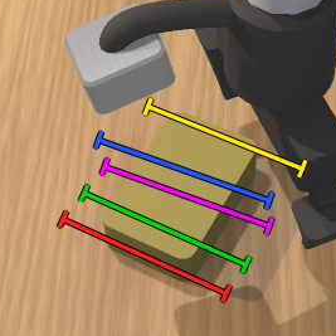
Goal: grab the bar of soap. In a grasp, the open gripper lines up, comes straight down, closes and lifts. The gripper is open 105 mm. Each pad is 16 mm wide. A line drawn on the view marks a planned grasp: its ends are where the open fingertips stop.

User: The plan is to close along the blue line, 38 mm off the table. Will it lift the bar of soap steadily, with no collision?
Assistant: No
